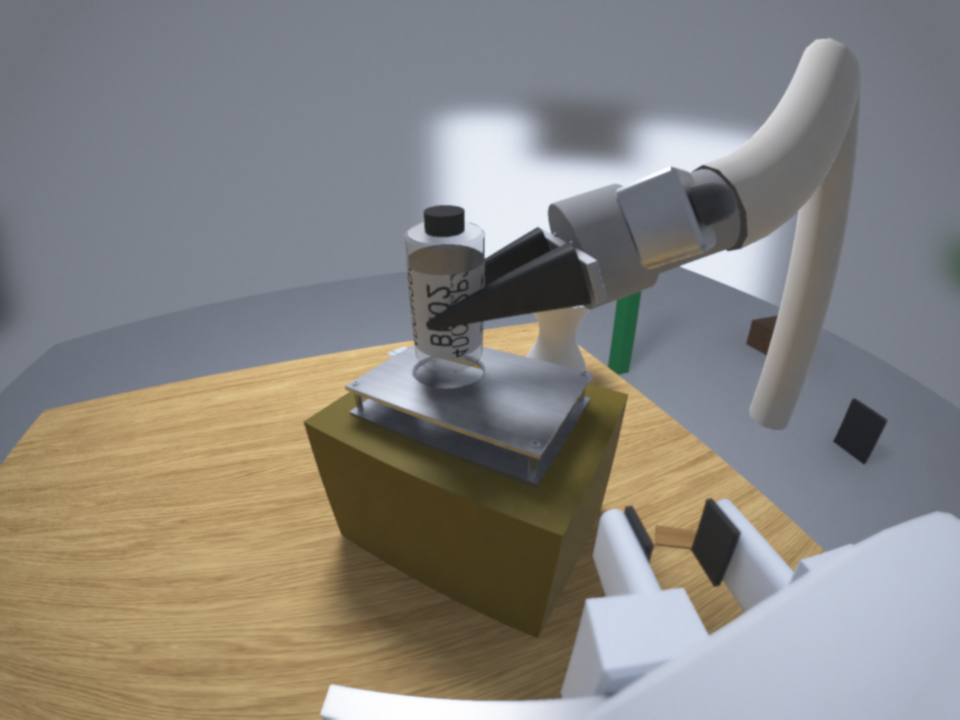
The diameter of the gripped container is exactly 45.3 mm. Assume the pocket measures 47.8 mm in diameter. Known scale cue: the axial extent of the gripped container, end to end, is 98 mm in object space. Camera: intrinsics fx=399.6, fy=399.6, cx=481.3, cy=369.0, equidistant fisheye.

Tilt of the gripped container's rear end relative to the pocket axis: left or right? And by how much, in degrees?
0 deg
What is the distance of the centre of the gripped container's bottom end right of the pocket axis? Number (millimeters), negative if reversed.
+1
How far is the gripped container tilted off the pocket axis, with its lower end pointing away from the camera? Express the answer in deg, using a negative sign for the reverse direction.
+12
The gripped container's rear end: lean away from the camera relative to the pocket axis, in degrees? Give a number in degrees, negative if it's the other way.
-12
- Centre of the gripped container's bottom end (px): [449, 352]
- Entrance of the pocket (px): [448, 369]
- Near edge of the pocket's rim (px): [449, 386]
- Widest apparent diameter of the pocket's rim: 69 px
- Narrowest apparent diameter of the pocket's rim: 32 px
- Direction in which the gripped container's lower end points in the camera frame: [-0.02, 0.77, 0.64]
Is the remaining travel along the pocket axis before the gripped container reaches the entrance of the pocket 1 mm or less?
No
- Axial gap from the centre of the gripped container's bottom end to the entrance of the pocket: 13 mm
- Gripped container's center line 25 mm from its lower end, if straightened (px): [447, 317]
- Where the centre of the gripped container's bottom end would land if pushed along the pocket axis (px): [449, 370]
